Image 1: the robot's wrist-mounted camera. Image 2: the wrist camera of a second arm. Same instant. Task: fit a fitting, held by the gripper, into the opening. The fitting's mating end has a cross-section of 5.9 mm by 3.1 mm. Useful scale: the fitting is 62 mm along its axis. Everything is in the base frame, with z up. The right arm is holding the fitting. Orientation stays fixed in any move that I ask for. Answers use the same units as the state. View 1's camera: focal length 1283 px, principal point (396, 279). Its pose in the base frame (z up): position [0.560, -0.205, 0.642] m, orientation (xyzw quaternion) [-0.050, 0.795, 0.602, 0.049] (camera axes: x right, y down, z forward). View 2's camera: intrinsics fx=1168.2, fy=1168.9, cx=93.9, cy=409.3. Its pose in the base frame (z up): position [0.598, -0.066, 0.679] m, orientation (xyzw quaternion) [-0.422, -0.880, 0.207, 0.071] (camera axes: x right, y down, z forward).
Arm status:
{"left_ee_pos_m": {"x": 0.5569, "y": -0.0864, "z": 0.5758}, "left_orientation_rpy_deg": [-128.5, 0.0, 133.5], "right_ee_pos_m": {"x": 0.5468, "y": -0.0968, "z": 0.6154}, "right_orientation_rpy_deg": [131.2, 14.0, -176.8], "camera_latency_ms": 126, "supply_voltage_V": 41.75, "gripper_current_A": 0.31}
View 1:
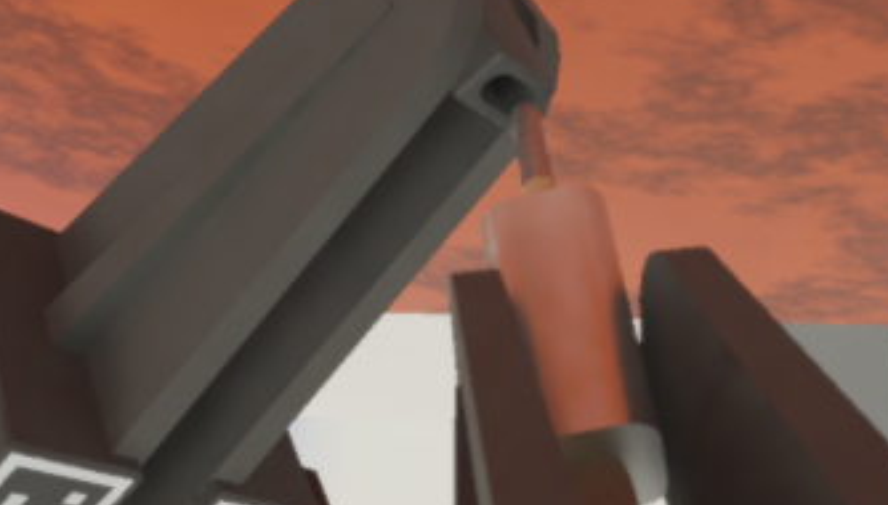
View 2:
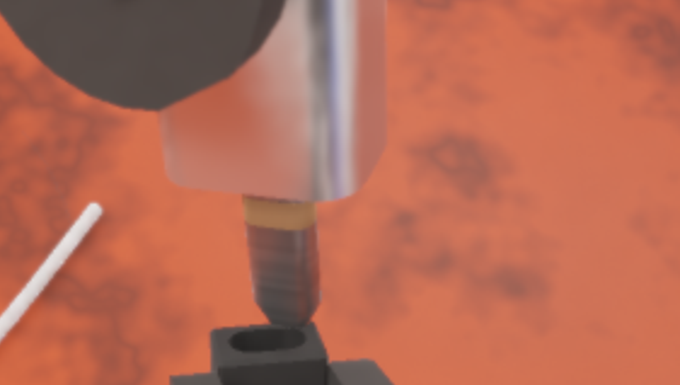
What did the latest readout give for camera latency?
126 ms
